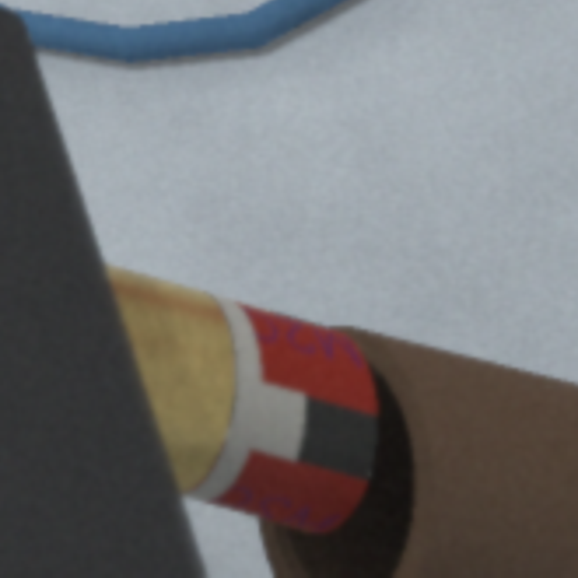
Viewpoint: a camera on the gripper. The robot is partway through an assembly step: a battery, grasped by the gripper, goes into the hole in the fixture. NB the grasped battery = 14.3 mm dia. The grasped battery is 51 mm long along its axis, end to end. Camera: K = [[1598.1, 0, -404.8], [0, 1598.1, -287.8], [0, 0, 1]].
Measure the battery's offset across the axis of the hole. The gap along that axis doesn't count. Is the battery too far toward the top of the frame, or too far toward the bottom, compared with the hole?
Too far toward the top
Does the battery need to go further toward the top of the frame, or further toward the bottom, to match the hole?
Further toward the bottom
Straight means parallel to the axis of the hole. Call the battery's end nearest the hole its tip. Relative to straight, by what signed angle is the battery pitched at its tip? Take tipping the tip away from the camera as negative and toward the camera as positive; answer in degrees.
+2°
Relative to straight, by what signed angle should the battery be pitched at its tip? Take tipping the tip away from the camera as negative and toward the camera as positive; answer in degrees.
-2°
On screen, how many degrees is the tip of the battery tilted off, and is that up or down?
2°, down
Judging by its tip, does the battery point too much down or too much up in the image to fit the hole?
down
